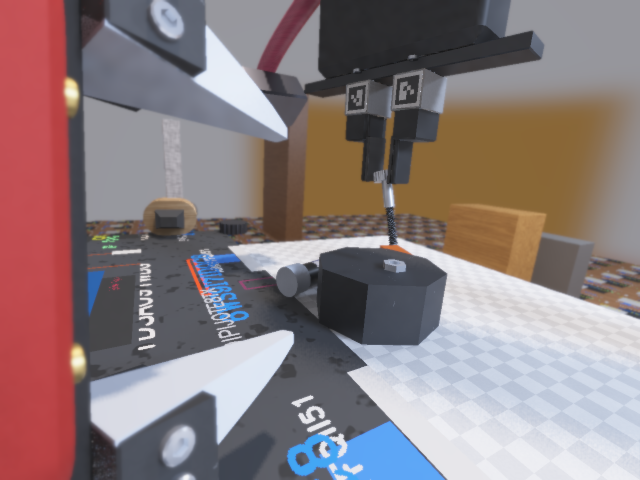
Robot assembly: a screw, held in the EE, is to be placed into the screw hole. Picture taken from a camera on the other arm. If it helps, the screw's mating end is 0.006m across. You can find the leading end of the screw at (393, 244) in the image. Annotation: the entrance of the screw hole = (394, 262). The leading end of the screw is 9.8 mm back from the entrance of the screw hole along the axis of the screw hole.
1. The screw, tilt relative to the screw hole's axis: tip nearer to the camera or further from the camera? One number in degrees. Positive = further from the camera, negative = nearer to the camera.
-8
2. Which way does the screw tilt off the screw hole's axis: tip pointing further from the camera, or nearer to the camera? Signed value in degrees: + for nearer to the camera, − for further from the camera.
+8
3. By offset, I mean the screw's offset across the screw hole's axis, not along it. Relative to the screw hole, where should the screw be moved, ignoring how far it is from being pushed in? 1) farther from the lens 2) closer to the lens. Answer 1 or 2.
2
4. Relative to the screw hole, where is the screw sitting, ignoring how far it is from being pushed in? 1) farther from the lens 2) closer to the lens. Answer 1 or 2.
1
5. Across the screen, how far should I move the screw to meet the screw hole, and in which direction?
1.9 mm to the right
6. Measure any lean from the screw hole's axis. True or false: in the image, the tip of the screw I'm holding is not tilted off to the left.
True
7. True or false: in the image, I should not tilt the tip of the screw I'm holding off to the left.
False
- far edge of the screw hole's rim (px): (394, 261)
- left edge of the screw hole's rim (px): (389, 261)
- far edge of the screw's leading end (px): (393, 244)
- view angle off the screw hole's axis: 74°
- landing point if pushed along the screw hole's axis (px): (391, 260)
